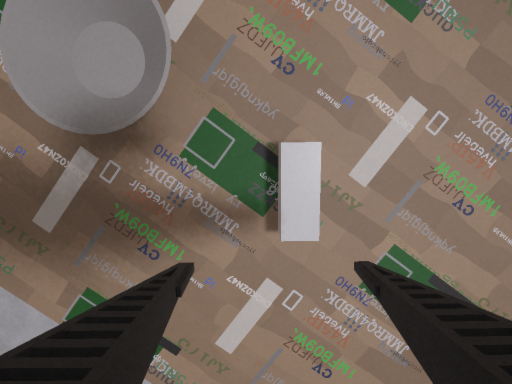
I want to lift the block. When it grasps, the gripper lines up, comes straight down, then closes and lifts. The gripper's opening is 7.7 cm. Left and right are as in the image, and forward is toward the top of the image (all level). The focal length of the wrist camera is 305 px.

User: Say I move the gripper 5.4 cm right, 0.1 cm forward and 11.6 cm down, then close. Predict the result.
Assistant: A finger hits the block on the way in.

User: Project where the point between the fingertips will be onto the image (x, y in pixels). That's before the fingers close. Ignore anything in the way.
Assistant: (329, 212)
